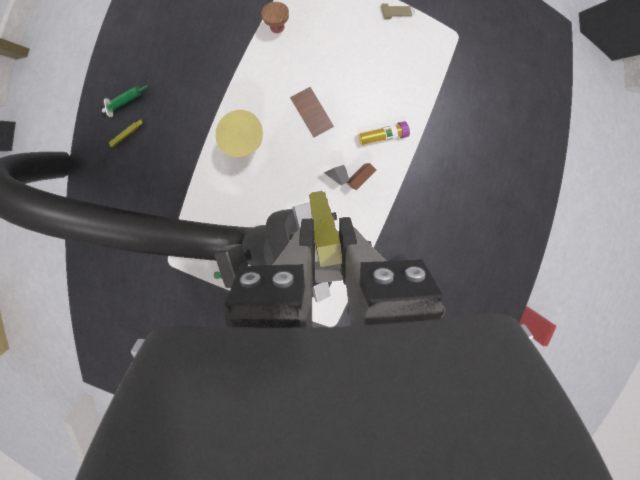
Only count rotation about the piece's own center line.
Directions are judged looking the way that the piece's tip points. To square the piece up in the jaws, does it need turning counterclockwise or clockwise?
Clockwise

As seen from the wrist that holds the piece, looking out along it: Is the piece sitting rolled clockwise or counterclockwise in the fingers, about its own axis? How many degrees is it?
7 degrees counterclockwise
